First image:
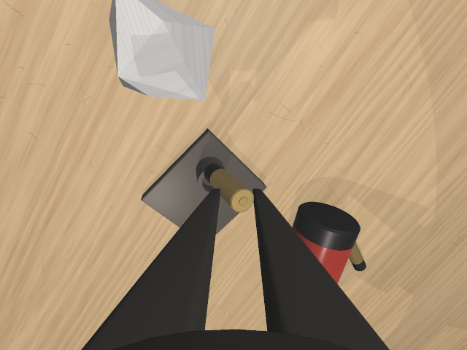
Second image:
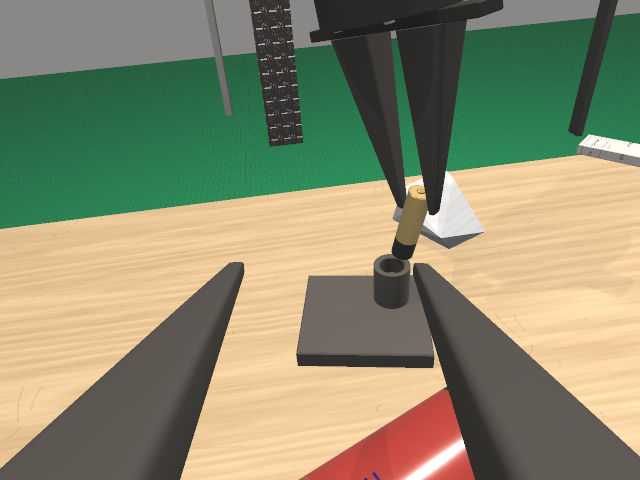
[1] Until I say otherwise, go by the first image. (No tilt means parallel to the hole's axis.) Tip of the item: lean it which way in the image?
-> Right

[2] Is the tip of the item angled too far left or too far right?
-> Too far left

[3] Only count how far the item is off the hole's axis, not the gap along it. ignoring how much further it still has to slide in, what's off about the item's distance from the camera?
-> it's too close

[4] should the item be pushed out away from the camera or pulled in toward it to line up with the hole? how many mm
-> pushed out away from the camera, 9.9 mm
